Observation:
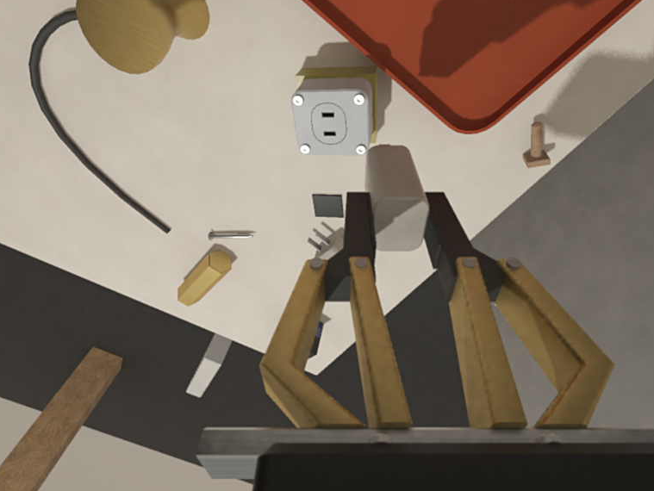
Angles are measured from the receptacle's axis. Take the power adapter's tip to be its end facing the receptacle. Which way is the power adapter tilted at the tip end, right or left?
Left
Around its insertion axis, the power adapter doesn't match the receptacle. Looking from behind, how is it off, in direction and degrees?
Clockwise by 4.2°
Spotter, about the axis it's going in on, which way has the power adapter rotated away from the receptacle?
Clockwise
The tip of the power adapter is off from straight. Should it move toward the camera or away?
toward
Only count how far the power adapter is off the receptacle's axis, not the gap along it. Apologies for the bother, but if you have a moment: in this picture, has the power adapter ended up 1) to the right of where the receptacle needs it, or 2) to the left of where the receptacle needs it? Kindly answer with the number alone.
1
